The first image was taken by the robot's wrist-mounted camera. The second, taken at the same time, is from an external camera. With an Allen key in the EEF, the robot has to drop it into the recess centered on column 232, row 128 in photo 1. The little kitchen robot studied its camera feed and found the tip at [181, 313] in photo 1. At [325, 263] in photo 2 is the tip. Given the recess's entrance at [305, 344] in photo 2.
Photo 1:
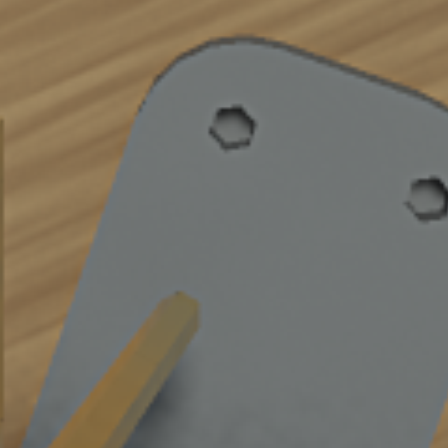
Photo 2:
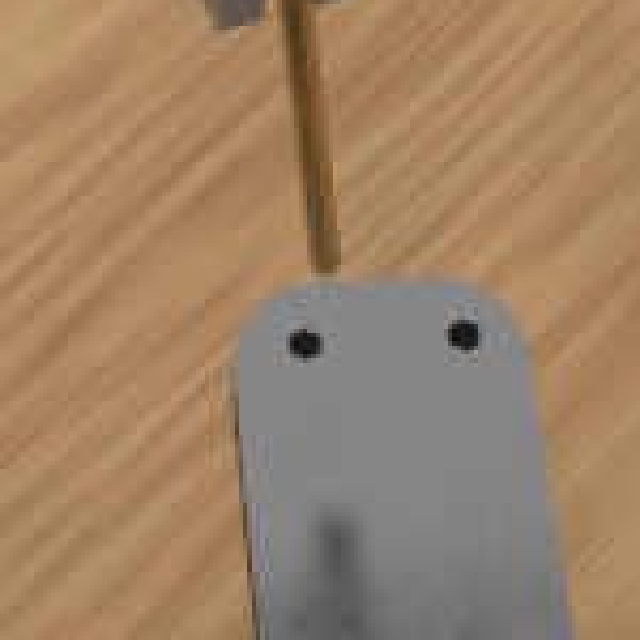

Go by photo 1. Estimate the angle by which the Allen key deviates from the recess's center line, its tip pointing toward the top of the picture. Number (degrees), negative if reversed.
-1
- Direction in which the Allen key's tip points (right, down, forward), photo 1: [0.23, 0.03, 0.97]
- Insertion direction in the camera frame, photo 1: [0.11, 0.02, 0.99]
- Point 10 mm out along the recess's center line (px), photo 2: [309, 302]
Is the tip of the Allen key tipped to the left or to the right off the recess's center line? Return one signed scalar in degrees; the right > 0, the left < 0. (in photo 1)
7
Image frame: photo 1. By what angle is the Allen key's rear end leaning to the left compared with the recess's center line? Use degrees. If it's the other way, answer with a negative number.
7
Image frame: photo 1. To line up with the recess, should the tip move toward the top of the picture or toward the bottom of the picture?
Up
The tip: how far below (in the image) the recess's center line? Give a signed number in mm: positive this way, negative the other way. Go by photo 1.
10.4
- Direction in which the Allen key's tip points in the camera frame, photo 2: [0.07, 0.66, 0.75]
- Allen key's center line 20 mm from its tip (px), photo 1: [142, 367]
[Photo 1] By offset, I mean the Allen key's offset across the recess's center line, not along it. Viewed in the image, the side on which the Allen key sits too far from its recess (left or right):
Left
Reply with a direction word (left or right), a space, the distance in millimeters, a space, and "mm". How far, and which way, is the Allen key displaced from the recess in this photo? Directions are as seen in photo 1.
left 4.0 mm
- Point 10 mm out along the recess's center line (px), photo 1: [231, 144]
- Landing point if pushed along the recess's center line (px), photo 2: [310, 419]
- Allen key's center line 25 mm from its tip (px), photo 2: [312, 150]
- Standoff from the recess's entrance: 36.5 mm
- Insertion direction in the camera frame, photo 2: [-0.04, 0.68, 0.73]
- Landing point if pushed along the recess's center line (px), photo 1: [193, 229]
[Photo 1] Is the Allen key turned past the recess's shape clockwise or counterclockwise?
counterclockwise
